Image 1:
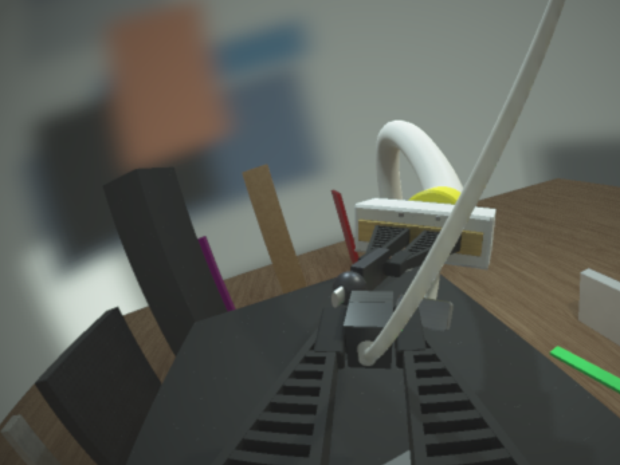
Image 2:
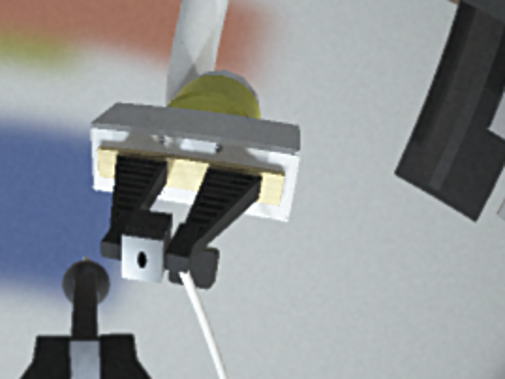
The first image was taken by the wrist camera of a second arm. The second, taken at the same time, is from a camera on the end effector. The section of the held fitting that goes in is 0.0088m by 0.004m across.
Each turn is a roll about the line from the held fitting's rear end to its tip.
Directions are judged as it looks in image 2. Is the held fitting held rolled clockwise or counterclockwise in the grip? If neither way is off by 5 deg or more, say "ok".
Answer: ok
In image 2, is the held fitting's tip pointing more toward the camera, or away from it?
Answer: away
